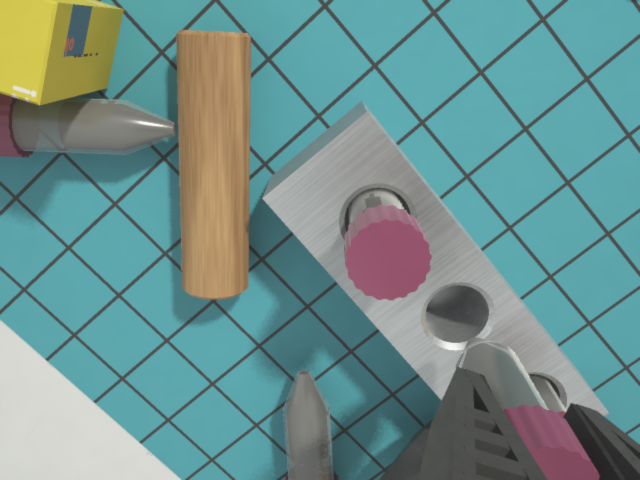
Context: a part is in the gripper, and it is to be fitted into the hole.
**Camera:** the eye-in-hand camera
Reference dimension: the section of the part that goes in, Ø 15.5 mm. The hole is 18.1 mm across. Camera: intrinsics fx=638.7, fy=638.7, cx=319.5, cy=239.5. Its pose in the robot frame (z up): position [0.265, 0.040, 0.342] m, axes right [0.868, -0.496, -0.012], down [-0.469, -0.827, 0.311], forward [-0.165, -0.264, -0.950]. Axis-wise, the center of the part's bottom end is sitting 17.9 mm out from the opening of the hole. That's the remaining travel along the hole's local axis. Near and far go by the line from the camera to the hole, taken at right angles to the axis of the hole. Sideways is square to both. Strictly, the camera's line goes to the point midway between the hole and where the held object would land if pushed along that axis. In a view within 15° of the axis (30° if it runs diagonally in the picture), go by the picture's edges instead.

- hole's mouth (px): (458, 316)
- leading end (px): (474, 344)
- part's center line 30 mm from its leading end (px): (505, 410)
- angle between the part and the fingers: 0°
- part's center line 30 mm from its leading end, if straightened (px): (505, 409)
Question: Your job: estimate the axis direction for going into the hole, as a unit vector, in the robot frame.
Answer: [0.00, 0.00, -1.00]
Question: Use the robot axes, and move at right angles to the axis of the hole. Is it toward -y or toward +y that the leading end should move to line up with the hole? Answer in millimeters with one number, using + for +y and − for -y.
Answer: -0.3
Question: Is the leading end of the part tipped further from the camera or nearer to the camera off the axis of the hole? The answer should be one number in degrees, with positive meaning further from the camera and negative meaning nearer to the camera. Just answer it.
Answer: 0
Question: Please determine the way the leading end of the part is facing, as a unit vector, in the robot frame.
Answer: [0.00, 0.00, -1.00]
